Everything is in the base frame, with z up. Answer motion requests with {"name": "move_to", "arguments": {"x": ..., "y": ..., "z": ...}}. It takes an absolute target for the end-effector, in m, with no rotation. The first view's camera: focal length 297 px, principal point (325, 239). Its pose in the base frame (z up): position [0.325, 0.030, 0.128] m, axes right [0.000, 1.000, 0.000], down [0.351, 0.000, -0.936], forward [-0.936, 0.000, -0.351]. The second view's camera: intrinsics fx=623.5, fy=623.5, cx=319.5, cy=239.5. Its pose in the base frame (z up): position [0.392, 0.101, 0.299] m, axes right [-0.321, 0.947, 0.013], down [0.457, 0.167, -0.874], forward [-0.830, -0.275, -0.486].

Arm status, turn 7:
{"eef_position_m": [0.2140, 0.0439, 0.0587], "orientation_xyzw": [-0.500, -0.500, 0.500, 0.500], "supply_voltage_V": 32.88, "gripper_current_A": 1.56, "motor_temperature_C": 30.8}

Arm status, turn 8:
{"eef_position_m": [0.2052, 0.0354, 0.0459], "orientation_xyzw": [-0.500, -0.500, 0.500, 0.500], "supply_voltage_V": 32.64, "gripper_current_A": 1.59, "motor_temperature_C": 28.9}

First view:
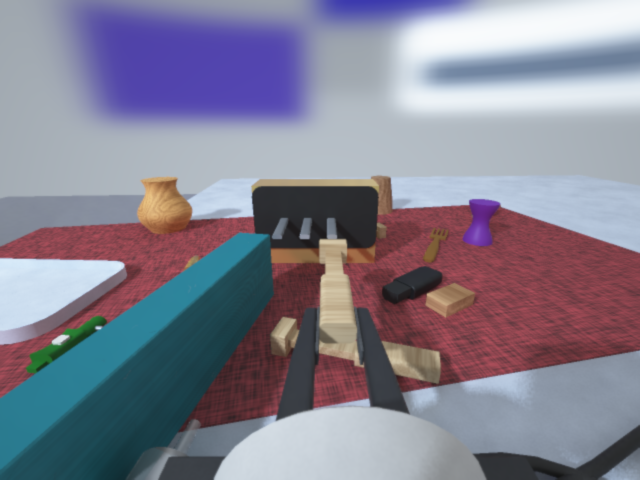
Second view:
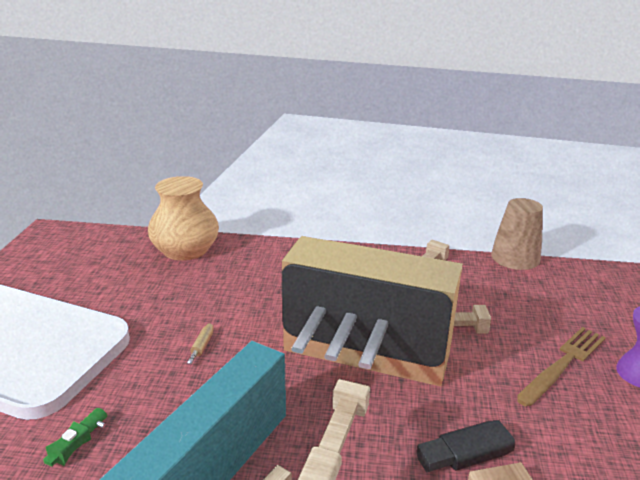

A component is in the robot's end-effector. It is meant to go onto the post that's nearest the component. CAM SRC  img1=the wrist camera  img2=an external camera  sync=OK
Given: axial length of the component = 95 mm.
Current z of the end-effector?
0.0459 m
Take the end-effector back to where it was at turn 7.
{"name": "move_to", "arguments": {"x": 0.2140, "y": 0.0439, "z": 0.0587}}
